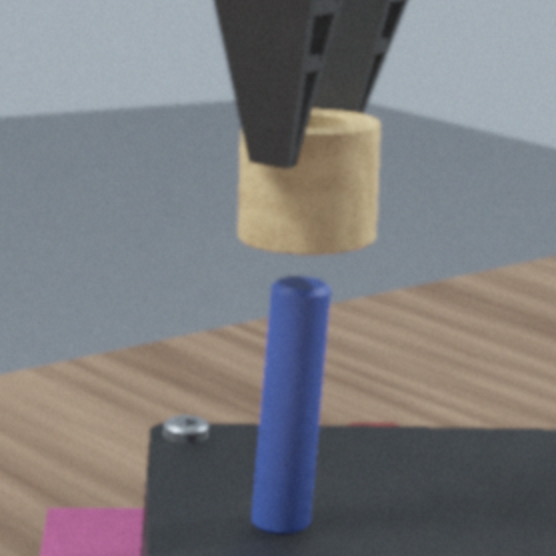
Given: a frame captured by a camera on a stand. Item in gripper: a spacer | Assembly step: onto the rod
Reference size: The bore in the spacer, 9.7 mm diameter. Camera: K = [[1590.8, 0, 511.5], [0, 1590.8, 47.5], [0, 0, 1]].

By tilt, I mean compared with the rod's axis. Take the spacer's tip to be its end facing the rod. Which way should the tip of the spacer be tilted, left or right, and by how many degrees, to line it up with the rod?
Left, 3 degrees
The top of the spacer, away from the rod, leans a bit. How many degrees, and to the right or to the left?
3° to the left
